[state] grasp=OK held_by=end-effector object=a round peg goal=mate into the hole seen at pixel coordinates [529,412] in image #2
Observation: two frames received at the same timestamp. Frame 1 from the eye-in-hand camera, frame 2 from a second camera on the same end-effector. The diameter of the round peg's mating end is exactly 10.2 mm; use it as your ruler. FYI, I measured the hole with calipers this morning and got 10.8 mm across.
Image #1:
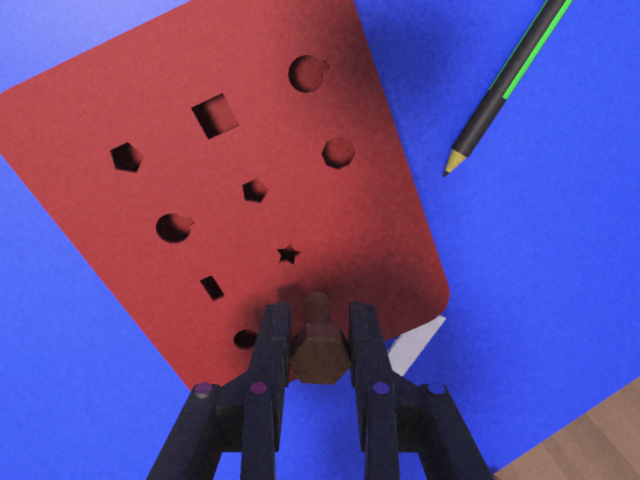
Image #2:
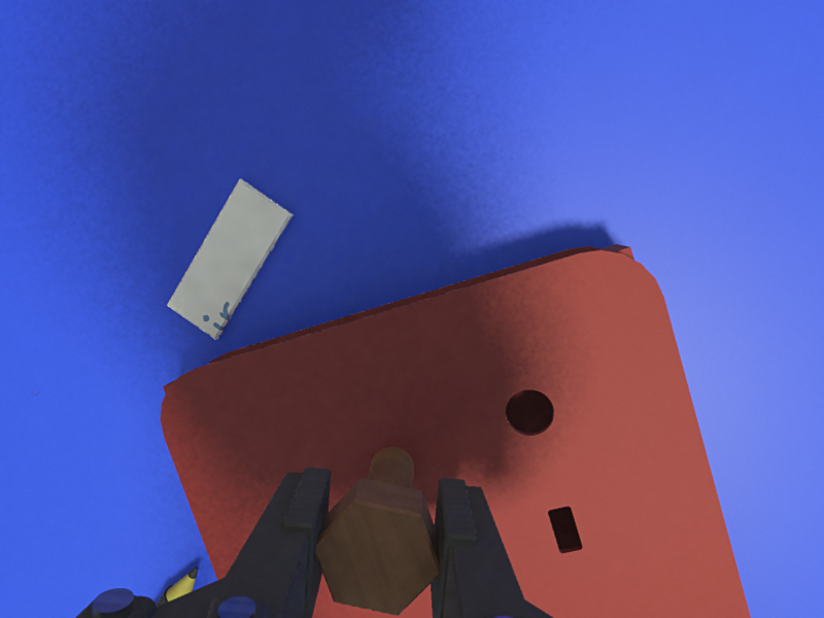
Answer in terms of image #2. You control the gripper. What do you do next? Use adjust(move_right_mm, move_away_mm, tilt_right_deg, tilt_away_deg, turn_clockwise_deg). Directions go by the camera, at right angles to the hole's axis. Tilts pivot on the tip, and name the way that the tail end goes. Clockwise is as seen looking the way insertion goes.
adjust(29.0, -18.6, -6, 0, 0)
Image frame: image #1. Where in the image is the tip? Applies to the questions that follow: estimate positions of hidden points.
(316, 301)
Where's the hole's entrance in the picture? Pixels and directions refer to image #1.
(246, 339)
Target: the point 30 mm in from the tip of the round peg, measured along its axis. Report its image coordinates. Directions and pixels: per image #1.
(319, 348)
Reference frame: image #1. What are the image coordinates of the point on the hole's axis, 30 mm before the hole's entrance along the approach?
(246, 392)
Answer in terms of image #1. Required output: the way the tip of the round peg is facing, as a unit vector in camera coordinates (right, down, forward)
[-0.05, -0.44, 0.89]
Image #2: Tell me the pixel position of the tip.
(392, 466)
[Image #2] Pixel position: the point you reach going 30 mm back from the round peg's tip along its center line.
(380, 536)
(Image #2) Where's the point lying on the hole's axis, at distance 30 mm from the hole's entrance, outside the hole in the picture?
(539, 469)
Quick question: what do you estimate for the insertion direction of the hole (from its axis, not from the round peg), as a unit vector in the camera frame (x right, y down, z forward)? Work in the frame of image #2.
[0.14, -0.15, 0.98]
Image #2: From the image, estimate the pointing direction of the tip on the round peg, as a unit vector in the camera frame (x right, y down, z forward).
[0.04, -0.16, 0.99]
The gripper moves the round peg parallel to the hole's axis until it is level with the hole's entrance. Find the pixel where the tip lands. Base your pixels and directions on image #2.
(393, 465)
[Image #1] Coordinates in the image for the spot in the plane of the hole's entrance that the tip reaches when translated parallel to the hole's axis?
(315, 300)
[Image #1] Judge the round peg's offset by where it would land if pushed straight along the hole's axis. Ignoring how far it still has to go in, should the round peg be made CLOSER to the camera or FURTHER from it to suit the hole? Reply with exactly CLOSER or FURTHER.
FURTHER
